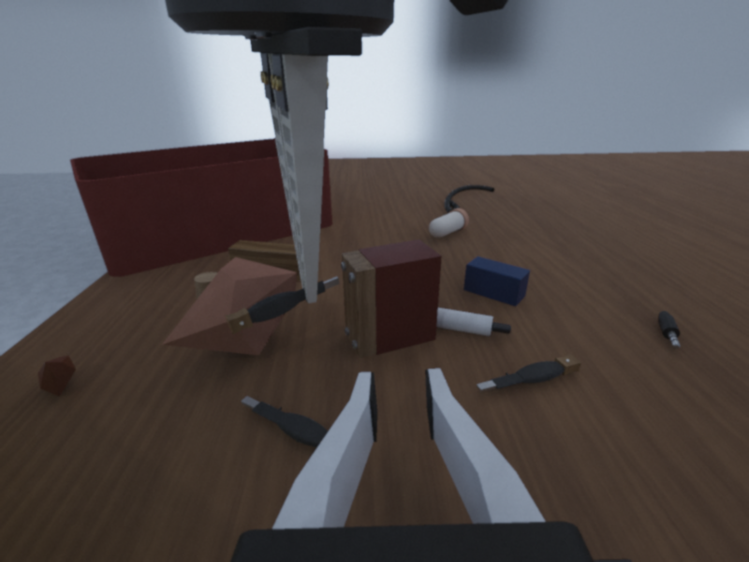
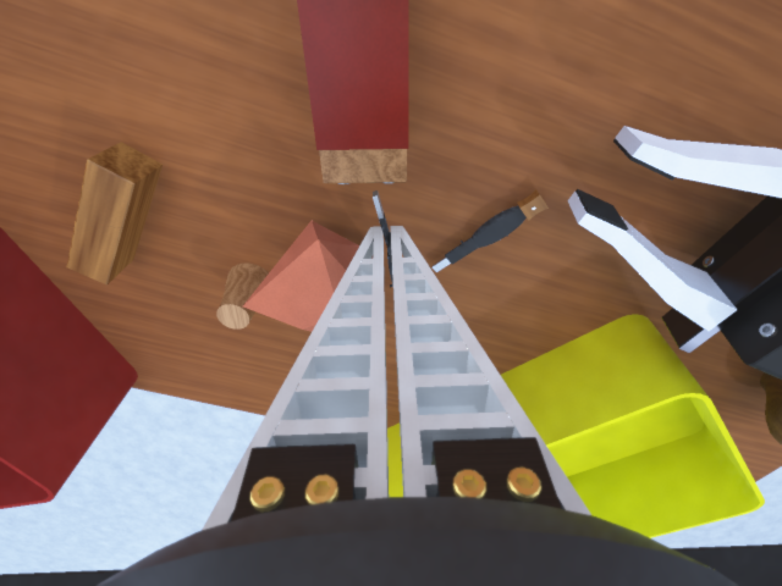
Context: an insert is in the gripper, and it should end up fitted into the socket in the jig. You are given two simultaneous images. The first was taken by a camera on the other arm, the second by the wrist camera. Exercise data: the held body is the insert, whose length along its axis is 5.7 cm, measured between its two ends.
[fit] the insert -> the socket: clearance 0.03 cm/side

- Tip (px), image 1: (338, 280)
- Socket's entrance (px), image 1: (349, 279)
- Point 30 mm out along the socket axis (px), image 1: (292, 290)
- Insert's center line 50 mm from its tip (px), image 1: (244, 318)
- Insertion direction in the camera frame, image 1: [0.93, -0.18, 0.32]
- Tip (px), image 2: (375, 193)
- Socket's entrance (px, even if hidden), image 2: (369, 171)
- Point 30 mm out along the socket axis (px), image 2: (374, 253)
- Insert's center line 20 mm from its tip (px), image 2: (389, 243)
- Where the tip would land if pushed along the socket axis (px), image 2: (374, 173)
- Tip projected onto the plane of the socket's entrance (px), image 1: (350, 278)

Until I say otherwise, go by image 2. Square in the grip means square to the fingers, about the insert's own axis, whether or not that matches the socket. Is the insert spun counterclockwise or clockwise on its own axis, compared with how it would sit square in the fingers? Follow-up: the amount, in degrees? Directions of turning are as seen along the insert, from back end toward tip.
Can't tell exactly from this view: probably between 12° clockwise and 27° counterclockwise. I'd look again from closer, or from another side.

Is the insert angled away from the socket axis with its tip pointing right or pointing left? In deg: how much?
Left, 12°

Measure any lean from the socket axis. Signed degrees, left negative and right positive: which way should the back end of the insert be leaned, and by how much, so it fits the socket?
-12°

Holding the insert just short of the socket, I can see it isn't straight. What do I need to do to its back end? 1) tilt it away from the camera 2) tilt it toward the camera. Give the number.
2

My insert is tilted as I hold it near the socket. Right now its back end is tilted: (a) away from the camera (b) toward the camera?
a

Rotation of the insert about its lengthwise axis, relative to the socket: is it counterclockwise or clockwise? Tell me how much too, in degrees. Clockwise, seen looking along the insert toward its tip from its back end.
Hard to tell from this view: somewhere between 28° clockwise and 11° counterclockwise. A closer look or another angle would help.

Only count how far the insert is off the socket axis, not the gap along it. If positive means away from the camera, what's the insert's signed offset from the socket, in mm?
-1.7 mm

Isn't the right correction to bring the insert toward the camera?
No
